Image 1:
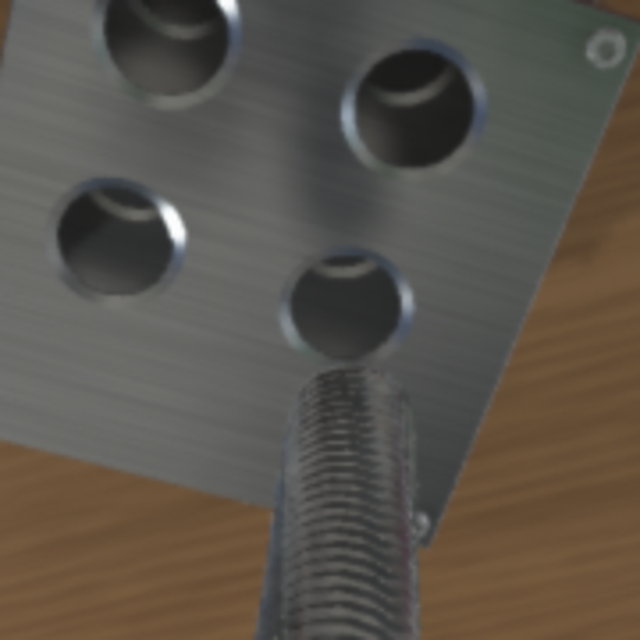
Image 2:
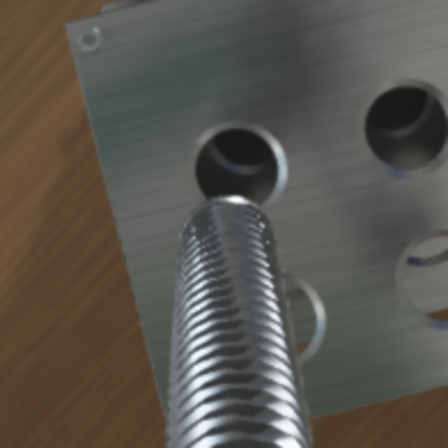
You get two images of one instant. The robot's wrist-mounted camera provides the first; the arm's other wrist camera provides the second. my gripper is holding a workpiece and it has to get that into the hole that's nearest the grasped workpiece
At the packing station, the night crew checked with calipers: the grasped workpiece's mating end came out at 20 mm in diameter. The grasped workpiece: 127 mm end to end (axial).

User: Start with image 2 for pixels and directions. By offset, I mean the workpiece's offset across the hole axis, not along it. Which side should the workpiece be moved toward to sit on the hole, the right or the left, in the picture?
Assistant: left

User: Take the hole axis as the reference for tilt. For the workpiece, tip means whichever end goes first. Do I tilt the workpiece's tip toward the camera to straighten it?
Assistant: No.

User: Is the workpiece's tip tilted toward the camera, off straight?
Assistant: Yes.

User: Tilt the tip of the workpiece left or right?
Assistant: Right

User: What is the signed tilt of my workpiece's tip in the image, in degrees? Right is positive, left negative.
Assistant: -6.3°

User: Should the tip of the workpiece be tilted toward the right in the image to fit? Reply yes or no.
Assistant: yes

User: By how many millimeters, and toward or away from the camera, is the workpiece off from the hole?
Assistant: 1.5 mm away from the camera.

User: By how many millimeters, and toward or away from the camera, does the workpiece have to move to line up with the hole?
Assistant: 1.5 mm toward the camera.
